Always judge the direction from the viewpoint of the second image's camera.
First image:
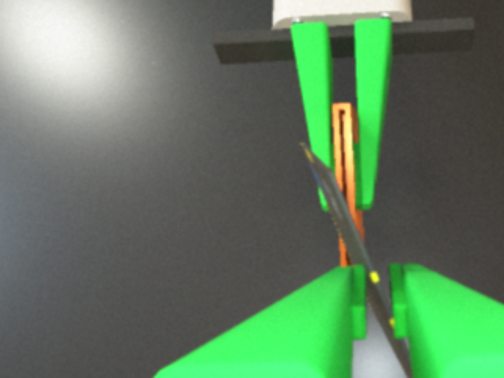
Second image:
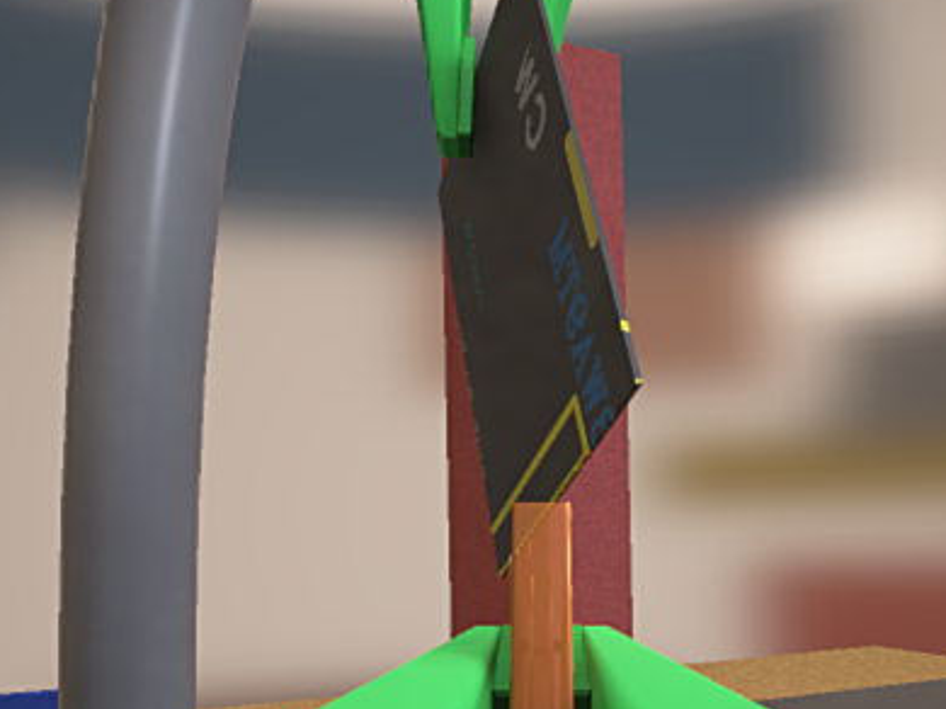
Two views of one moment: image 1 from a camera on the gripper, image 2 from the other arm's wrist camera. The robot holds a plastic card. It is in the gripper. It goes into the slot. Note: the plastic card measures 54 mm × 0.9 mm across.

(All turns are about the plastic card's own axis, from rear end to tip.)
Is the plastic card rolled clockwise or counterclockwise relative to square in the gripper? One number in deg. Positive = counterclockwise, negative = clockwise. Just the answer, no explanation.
-20
